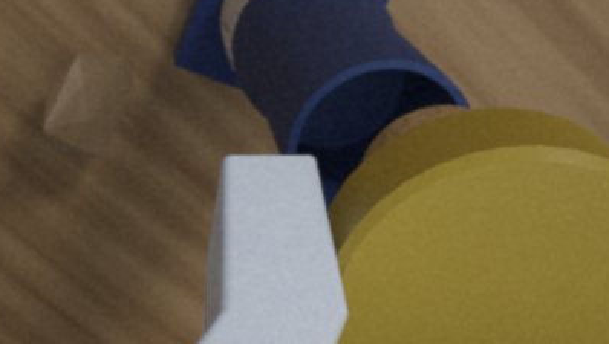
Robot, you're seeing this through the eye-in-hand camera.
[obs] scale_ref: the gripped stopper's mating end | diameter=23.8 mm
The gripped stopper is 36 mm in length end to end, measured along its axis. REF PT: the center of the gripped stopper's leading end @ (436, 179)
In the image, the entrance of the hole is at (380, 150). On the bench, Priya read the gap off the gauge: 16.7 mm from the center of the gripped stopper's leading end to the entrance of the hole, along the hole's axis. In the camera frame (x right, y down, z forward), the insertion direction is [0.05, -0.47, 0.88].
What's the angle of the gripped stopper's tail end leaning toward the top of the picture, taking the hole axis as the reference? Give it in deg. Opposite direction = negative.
0

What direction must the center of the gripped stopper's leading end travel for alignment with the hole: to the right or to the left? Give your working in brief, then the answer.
Tip at (436, 179), hole at (380, 150)
Gap along the axis ≈ 16.7 mm
Pushed straight in, it lands at (403, 136)
Its miss has a component of 20.9 px to the right
Scale that way ≈ 6.94 px/mm
Offset = 20.9 / 6.94 = 3.0 mm
Final answer: Left

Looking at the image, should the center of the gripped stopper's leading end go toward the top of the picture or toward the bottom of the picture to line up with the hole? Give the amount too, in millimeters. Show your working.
Tip at (436, 179), hole at (380, 150)
Gap along the axis ≈ 16.7 mm
Pushed straight in, it lands at (403, 136)
Its miss has a component of 14.7 px toward the top of the picture
Scale that way ≈ 6.61 px/mm
Offset = 14.7 / 6.61 = 2.2 mm
Final answer: 2.2 mm down

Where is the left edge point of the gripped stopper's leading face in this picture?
(358, 175)

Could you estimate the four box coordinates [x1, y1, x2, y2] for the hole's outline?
[296, 68, 465, 226]
